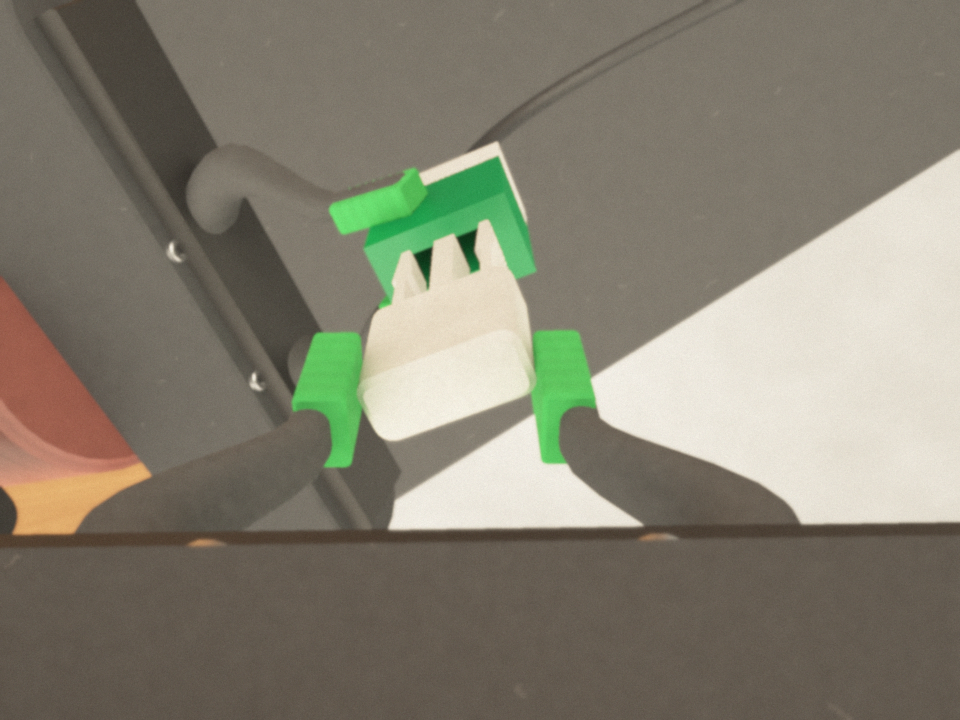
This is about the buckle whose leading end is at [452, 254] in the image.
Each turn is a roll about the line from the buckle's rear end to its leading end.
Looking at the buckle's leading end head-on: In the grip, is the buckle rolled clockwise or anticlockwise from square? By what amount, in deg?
Clockwise, 22°
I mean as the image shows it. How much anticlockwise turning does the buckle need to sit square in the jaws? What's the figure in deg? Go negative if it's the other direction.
-22
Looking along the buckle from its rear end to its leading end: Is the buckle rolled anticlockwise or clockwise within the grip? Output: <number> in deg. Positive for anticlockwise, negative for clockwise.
22
